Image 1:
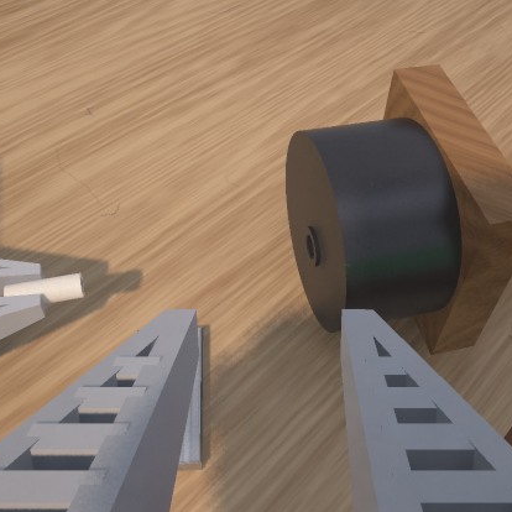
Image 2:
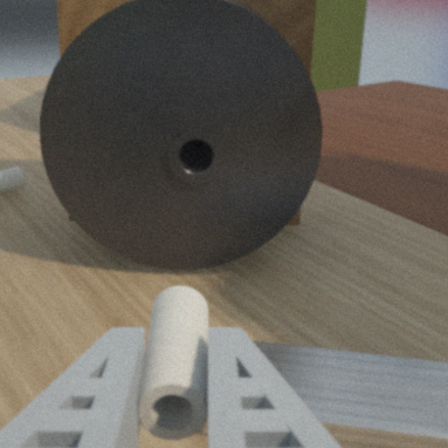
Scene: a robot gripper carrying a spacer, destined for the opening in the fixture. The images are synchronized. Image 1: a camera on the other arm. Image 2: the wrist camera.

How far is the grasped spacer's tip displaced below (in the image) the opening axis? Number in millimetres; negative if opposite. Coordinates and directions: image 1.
-1

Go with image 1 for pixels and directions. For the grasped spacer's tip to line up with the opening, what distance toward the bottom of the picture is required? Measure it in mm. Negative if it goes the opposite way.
1
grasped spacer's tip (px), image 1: (82, 284)
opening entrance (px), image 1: (309, 246)
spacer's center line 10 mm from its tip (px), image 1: (47, 291)
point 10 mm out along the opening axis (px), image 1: (280, 252)
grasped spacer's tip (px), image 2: (180, 310)
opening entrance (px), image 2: (196, 156)
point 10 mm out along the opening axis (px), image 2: (195, 169)
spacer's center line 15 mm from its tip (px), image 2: (175, 377)
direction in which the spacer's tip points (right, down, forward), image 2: [0.00, -0.35, 0.94]
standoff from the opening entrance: 71 mm
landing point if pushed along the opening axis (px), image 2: (191, 159)
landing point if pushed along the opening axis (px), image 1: (308, 245)

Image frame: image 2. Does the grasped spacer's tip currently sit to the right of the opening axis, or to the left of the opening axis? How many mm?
left, 1 mm
